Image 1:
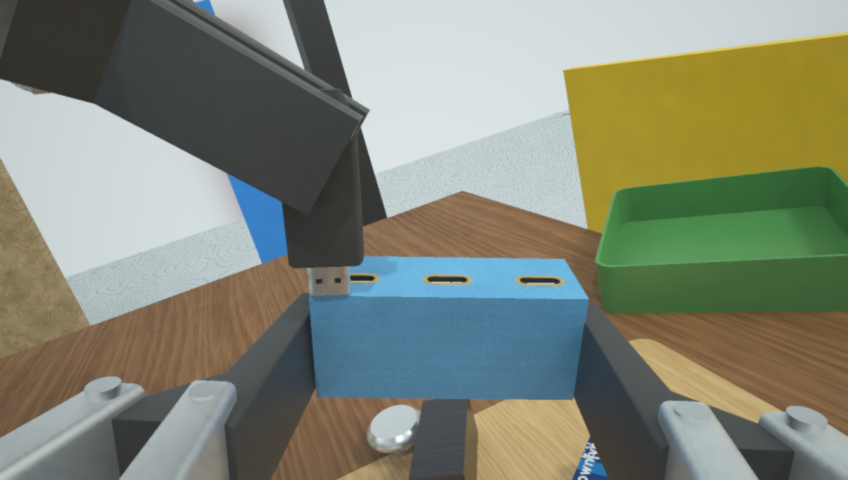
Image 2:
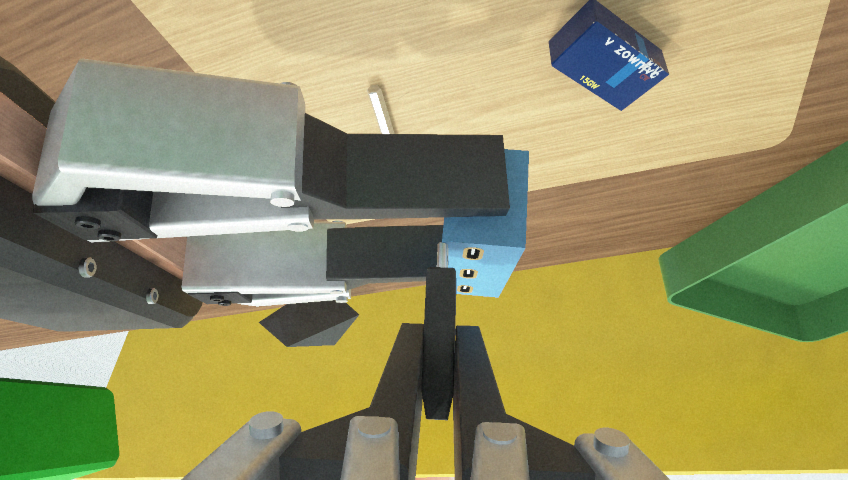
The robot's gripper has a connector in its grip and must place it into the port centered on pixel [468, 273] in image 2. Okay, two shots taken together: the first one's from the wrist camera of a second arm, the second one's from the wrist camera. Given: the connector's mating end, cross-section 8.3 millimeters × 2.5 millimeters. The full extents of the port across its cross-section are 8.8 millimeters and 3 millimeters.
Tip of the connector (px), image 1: [330, 293]
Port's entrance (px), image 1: [447, 279]
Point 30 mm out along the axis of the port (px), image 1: [452, 141]
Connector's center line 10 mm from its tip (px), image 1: [326, 247]
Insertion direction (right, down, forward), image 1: [-0.02, 0.92, 0.38]
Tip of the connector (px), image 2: [443, 247]
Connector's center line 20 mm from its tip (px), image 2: [440, 329]
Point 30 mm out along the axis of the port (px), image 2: [460, 381]
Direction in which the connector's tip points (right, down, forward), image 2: [0.05, -0.94, 0.34]
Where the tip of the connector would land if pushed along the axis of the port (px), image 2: [443, 246]
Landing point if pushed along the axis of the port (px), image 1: [330, 294]

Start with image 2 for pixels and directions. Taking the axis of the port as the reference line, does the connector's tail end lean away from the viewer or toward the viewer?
Toward

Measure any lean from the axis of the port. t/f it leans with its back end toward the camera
true

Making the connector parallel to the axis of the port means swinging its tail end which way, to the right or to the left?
Left

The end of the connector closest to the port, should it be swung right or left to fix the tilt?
It should be swung right.

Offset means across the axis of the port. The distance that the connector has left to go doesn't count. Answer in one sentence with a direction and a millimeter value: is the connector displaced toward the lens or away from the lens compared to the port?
It is displaced 24.1 mm toward the lens.

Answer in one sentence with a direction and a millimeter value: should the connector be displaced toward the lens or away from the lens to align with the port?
It should be displaced 24.1 mm away from the lens.

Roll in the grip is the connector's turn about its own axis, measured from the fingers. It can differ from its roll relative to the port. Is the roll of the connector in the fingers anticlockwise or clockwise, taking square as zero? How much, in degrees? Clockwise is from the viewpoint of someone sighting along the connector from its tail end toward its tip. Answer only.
3 degrees anticlockwise

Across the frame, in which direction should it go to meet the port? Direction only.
right

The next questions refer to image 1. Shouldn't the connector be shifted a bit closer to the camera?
No

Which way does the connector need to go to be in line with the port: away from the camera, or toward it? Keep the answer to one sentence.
It needs to go away from the camera.
